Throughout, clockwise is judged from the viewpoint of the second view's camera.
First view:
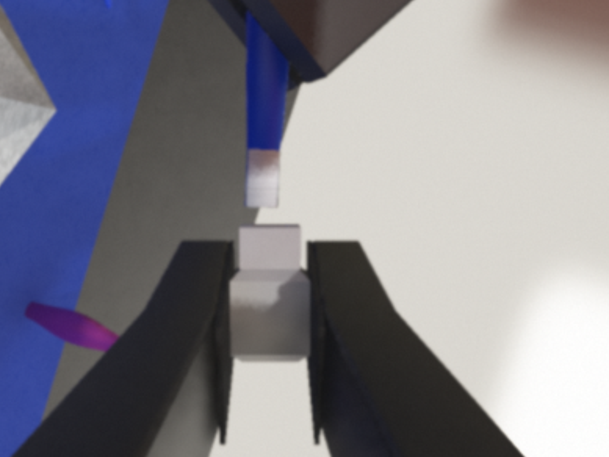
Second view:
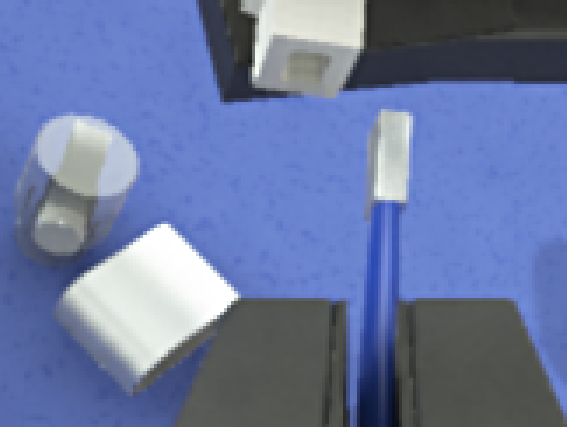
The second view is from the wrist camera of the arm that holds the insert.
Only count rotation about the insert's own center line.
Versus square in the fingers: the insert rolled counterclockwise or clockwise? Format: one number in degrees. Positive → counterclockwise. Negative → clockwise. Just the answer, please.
-13
